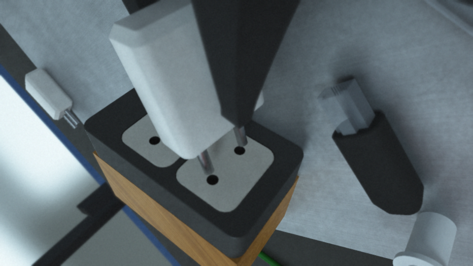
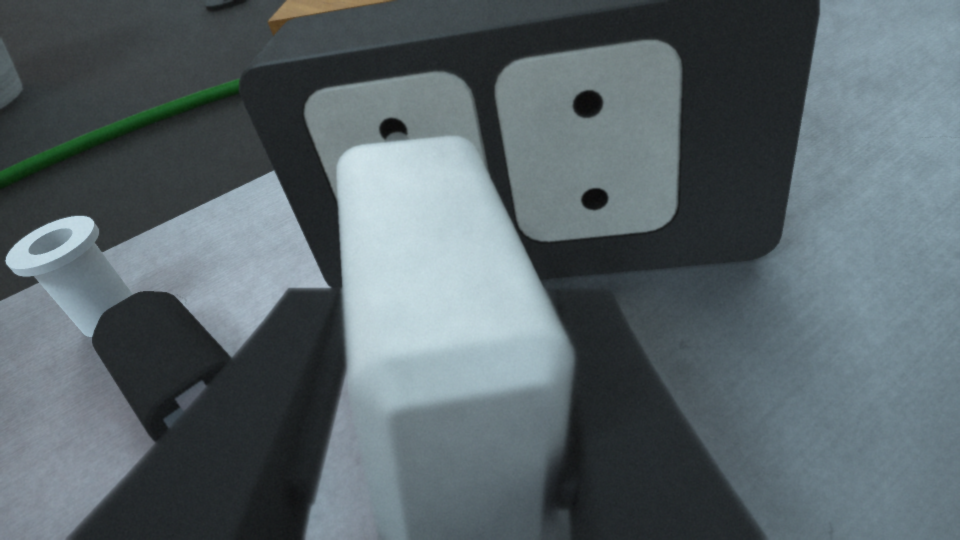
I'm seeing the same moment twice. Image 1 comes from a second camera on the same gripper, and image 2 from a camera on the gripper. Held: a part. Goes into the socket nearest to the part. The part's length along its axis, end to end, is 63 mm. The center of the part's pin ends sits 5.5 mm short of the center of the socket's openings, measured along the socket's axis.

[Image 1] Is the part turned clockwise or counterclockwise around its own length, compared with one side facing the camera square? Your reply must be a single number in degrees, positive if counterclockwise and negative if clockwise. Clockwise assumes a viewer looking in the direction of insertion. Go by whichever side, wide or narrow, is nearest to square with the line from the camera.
29
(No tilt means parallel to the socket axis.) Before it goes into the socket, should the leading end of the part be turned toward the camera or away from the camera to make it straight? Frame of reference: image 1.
away
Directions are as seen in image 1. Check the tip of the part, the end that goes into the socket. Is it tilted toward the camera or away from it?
Toward the camera
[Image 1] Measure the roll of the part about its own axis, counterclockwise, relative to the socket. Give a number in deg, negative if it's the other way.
-10
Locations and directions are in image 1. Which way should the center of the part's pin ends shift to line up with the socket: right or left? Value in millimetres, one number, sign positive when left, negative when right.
0
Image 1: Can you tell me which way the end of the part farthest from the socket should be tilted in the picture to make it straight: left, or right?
Right
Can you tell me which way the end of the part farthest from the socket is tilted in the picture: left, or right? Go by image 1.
Left
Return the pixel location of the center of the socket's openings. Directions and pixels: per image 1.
[226, 164]
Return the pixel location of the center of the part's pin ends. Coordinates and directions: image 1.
[226, 157]
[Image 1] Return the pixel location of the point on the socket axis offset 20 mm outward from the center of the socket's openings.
[227, 134]
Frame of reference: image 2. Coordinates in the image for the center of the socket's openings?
[407, 177]
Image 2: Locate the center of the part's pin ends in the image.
[402, 193]
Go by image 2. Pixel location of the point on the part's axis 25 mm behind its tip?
[421, 276]
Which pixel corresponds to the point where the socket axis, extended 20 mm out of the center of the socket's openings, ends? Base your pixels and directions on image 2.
[388, 245]
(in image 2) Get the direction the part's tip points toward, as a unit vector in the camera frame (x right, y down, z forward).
[-0.21, -0.58, 0.79]
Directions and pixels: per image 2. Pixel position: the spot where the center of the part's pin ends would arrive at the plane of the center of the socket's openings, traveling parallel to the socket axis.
[407, 176]
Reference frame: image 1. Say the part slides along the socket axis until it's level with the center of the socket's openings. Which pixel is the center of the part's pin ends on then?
[226, 164]
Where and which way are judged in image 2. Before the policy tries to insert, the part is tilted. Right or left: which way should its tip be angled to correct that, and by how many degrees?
Right, 13 degrees
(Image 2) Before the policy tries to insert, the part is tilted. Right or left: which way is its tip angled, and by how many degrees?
Left, 13 degrees
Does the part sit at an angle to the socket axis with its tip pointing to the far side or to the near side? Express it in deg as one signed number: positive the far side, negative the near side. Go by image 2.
10
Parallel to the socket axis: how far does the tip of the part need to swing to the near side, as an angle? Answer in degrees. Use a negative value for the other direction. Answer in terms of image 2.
10
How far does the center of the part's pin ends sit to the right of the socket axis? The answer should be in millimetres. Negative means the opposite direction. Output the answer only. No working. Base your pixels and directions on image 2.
0
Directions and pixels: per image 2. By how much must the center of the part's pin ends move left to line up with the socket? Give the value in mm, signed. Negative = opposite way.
0
